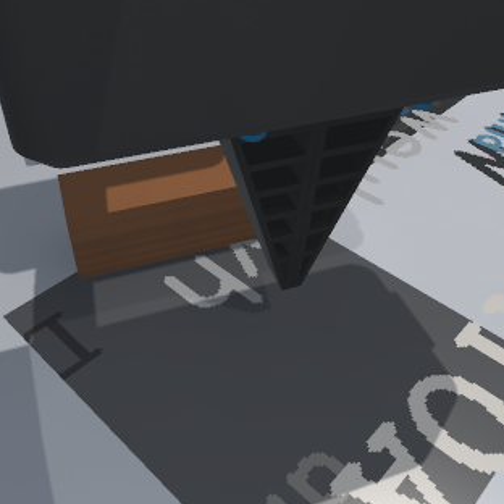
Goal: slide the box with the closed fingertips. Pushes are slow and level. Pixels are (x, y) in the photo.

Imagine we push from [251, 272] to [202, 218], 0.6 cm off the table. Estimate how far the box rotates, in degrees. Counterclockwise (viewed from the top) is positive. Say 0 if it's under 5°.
18
